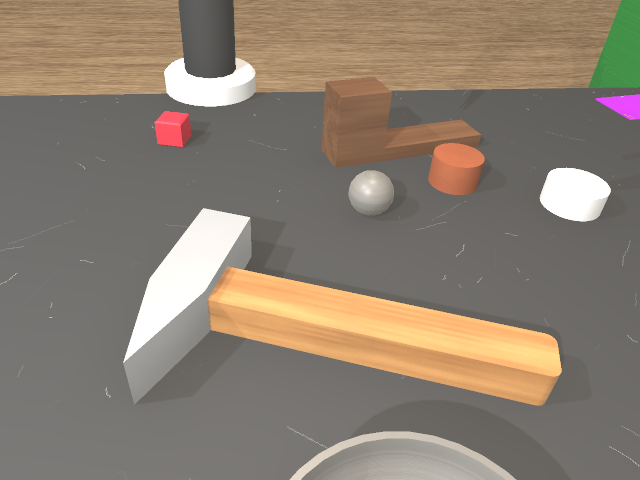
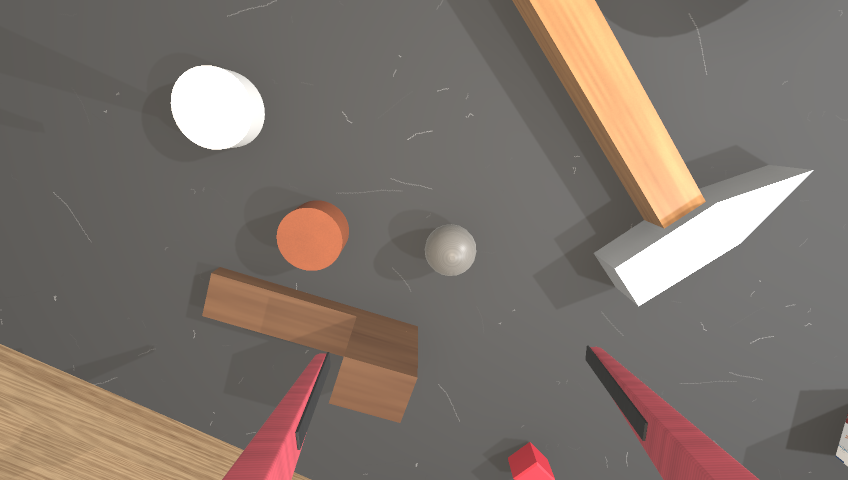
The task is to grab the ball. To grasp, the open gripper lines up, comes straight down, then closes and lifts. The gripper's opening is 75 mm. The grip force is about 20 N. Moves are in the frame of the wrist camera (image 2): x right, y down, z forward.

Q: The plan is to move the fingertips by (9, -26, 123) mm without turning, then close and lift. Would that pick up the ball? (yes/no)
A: no

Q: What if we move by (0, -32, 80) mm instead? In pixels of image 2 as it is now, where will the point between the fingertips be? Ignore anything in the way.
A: (444, 244)

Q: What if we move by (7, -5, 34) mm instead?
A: (468, 315)

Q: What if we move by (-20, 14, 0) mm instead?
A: (391, 404)

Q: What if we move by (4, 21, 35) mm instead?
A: (462, 386)

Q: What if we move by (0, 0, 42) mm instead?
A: (449, 326)

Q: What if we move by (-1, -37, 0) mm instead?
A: (455, 230)

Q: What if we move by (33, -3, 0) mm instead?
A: (571, 345)

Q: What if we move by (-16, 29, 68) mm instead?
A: (411, 376)
